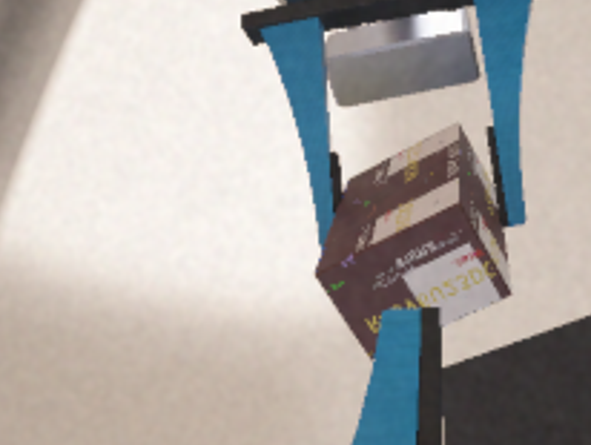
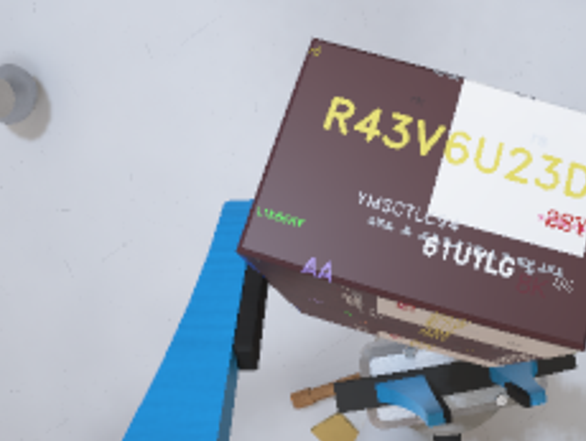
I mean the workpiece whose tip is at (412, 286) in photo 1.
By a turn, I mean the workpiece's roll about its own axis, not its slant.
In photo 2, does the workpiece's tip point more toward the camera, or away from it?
away

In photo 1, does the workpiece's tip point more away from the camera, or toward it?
toward

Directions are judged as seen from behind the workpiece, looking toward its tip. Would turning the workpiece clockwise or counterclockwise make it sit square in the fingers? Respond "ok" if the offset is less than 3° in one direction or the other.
counterclockwise
